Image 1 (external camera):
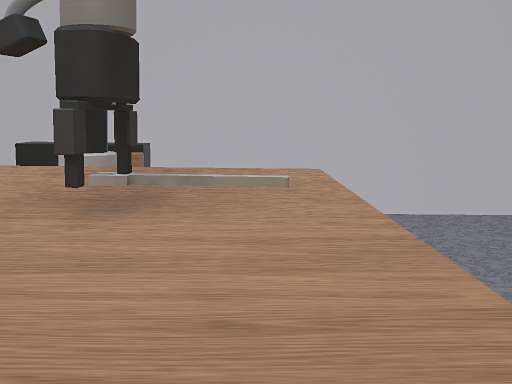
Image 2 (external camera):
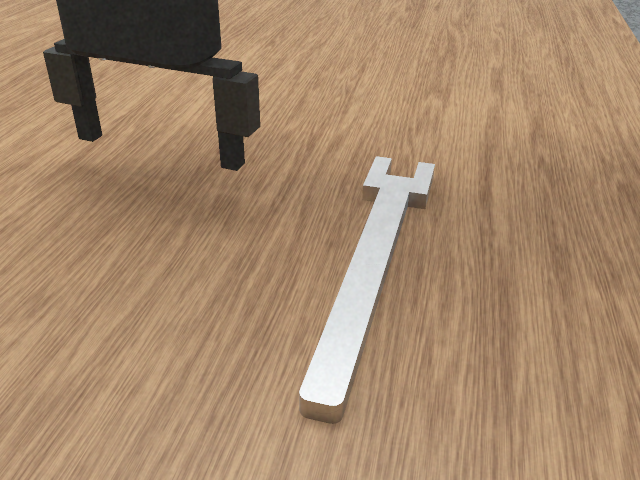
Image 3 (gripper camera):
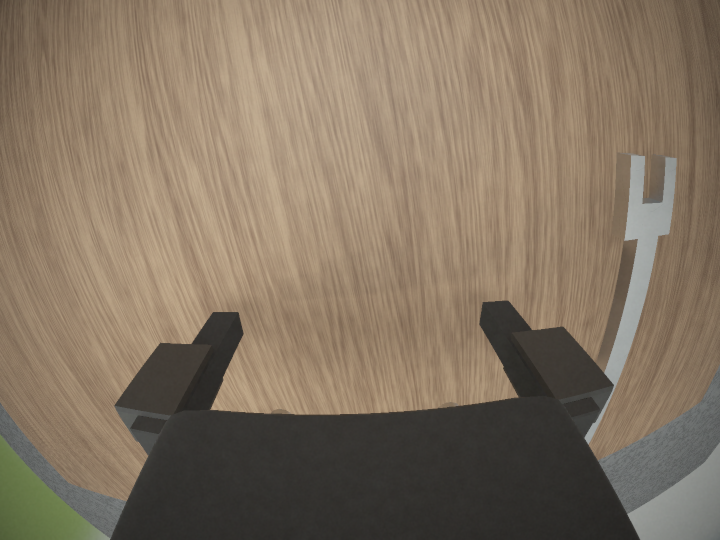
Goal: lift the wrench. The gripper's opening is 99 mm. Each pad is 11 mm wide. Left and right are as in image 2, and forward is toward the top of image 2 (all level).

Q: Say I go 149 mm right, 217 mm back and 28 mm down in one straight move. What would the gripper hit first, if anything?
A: The wrench
